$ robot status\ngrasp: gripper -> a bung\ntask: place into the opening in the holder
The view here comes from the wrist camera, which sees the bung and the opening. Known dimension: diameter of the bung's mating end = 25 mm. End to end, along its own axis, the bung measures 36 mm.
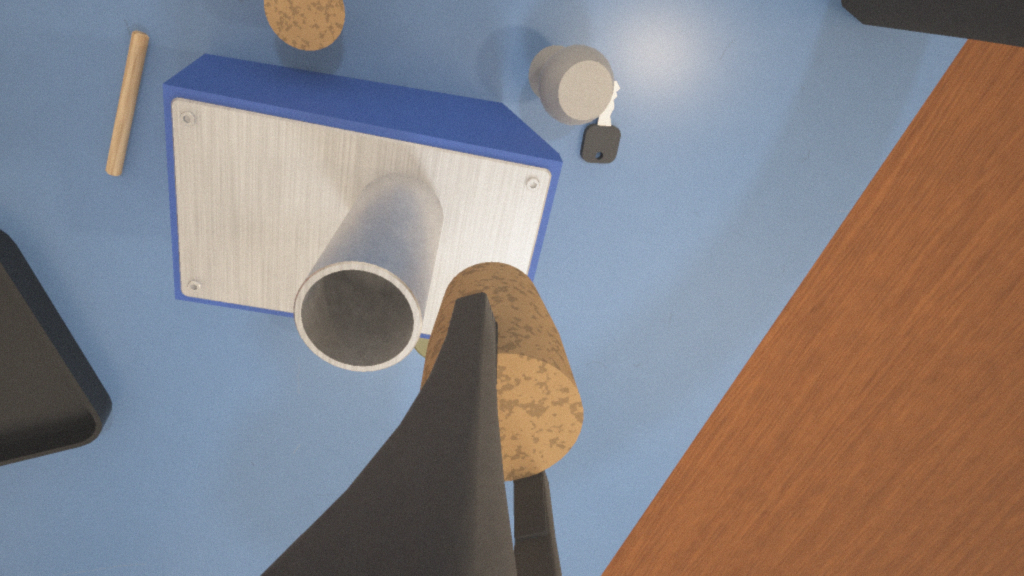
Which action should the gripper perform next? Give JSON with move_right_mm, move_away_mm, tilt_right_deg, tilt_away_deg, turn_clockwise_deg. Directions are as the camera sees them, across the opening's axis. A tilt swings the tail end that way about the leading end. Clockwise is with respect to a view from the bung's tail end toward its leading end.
{"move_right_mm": -27.7, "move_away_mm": 14.7, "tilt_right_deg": -3, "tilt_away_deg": -2, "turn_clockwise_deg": 0}
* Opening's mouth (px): [357, 320]
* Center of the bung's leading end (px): [491, 304]
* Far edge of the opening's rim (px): [350, 365]
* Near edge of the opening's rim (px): [365, 271]
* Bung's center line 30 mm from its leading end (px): [498, 396]
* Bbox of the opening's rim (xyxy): [301, 269, 413, 366]
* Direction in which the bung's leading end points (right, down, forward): [-0.06, -0.49, 0.87]
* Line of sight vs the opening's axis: 32°
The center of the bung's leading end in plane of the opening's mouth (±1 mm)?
No
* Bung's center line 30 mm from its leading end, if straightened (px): [491, 390]
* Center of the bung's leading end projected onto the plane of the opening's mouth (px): [491, 289]
